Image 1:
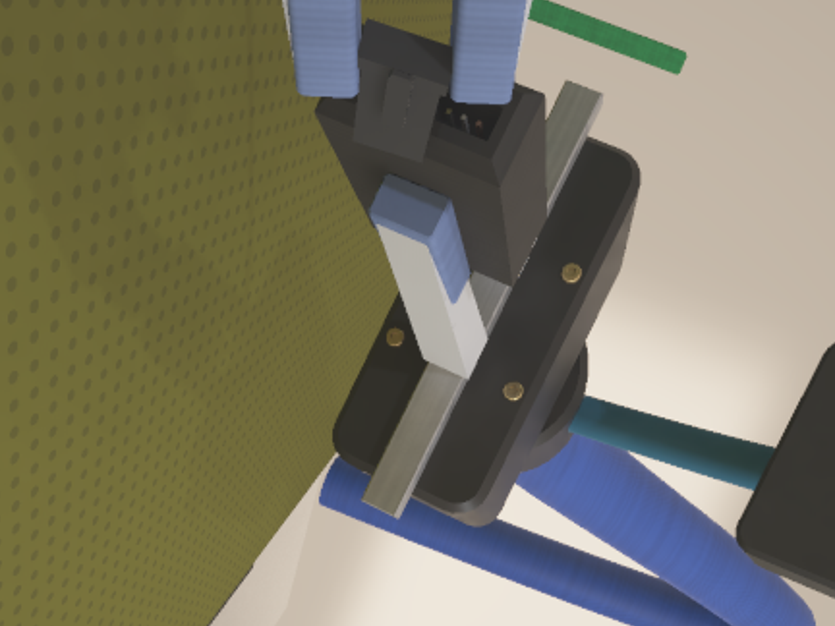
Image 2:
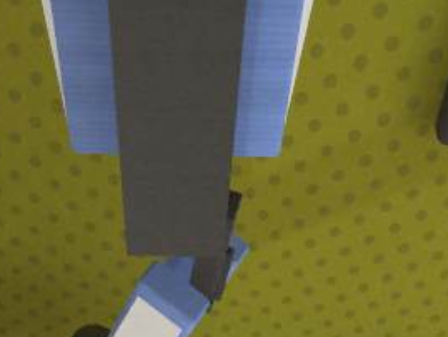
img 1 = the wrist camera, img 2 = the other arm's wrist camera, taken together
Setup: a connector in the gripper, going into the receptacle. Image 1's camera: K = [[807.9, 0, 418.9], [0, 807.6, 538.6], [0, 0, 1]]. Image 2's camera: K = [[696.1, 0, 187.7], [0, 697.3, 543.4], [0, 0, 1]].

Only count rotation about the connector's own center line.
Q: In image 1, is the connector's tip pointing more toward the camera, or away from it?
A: away
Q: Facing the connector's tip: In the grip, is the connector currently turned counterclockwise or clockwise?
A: counterclockwise
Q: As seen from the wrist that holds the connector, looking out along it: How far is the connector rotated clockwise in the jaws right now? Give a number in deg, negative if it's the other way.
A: +12
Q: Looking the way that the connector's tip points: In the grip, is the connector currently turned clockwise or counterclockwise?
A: clockwise
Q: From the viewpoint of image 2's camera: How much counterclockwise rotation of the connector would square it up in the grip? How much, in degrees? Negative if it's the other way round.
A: -12
